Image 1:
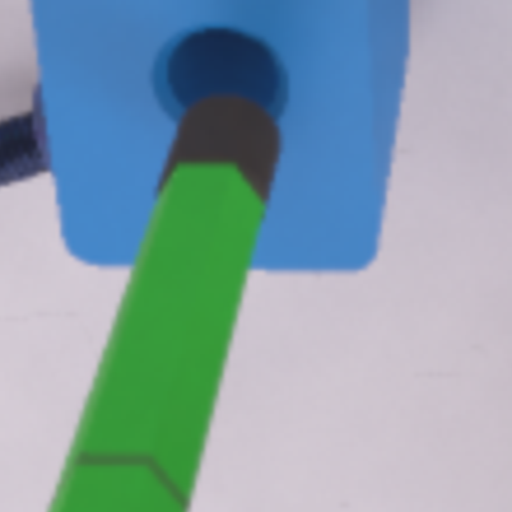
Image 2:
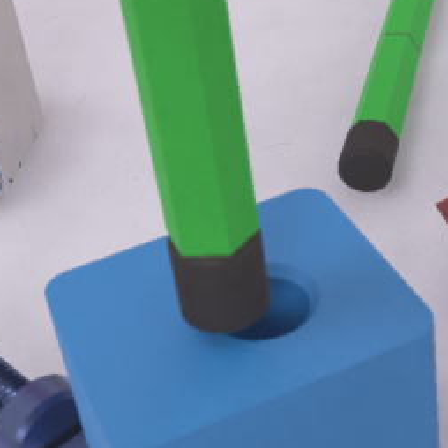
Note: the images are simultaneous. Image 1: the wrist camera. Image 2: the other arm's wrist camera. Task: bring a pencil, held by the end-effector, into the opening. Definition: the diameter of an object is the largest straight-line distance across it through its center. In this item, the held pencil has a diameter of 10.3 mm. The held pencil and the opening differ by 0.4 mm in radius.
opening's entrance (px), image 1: [220, 83]
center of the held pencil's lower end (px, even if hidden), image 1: [231, 134]
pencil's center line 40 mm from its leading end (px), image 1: [140, 438]
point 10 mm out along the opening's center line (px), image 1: [200, 143]
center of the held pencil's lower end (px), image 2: [226, 308]
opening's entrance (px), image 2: [261, 300]
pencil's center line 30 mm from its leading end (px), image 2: [186, 80]
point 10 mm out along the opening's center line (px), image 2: [251, 232]
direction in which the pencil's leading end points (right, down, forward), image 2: [0.10, 0.83, 0.54]
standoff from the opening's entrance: 1.7 mm
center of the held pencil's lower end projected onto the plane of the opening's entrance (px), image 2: [228, 319]
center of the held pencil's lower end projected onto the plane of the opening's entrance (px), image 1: [234, 124]
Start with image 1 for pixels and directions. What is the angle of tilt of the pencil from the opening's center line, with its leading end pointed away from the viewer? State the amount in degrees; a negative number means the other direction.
0
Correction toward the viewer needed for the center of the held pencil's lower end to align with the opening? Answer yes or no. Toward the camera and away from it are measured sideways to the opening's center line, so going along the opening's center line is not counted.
yes
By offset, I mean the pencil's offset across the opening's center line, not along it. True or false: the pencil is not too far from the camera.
False
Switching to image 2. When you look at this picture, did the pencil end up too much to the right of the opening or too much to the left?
left
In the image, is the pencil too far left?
Yes
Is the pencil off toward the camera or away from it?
toward
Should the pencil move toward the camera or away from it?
away
